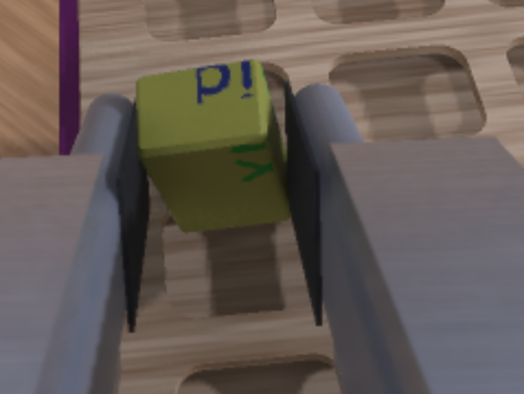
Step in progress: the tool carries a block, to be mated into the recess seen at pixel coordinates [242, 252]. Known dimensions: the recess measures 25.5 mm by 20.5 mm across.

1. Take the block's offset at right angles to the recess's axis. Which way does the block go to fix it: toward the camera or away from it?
Toward the camera, 10.2 mm.
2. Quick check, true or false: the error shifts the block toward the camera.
False
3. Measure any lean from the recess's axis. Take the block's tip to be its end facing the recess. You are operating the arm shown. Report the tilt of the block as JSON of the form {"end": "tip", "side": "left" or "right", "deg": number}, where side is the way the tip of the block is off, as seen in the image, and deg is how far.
{"end": "tip", "side": "right", "deg": 10}
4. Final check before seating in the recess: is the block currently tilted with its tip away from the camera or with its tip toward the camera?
It is tilted with its tip 3° away from the camera.
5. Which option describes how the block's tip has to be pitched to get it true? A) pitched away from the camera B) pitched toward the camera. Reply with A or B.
B
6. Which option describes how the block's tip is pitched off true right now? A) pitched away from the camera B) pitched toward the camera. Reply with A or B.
A
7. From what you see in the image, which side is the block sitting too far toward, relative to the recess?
The left
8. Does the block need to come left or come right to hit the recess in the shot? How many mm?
Right, 1.3 mm
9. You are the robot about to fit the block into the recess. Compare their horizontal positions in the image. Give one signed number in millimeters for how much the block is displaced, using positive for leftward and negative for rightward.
+1.3 mm
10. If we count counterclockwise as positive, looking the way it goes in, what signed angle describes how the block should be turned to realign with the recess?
4°
